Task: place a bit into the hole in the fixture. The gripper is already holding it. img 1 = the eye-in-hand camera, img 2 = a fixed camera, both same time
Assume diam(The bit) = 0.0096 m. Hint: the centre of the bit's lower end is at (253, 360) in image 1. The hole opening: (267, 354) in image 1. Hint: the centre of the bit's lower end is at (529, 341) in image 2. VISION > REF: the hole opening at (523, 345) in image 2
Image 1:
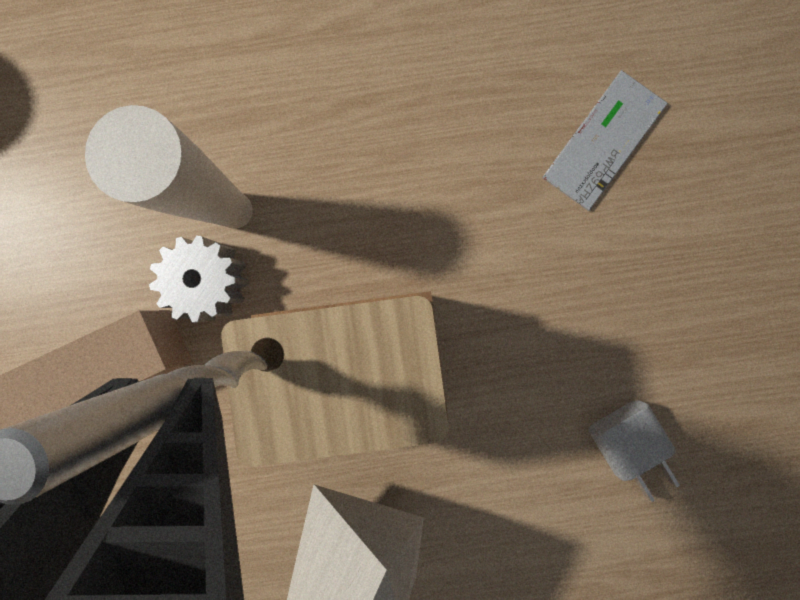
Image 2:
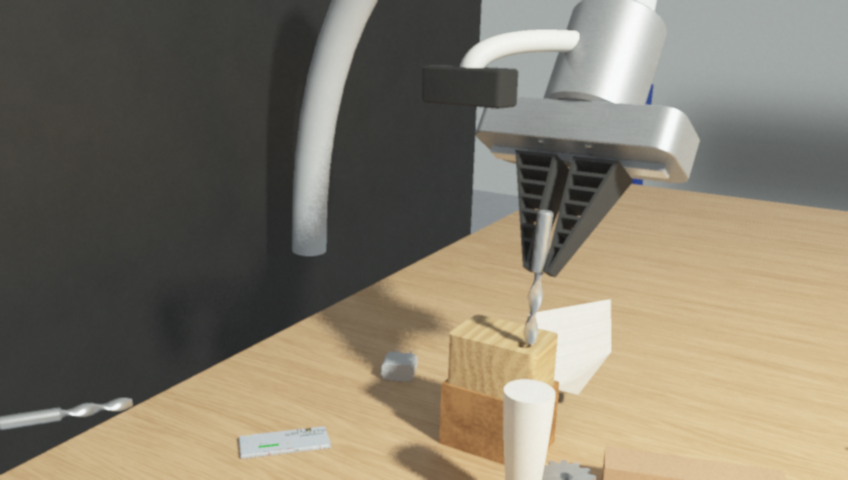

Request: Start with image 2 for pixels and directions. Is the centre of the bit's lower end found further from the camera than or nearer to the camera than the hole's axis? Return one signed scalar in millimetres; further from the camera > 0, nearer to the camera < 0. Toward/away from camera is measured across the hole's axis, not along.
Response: 0

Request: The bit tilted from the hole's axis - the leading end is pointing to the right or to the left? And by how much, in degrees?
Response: 3° left

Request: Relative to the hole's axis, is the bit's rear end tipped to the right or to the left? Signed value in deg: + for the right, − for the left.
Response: 3

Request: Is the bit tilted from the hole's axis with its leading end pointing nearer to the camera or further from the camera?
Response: Nearer

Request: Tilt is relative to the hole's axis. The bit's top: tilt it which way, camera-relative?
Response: Toward the camera.

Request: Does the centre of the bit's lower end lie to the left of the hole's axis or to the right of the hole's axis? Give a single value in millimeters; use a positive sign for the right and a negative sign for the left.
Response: 4
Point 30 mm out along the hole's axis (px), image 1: (232, 365)
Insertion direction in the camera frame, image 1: [0.02, 0.02, 1.00]
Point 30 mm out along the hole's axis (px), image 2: (526, 302)
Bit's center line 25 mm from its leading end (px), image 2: (533, 306)
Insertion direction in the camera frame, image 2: [-0.03, 0.96, 0.28]
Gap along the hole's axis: 3 mm
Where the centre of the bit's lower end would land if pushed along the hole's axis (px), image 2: (529, 345)
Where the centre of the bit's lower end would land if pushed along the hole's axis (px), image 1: (256, 359)
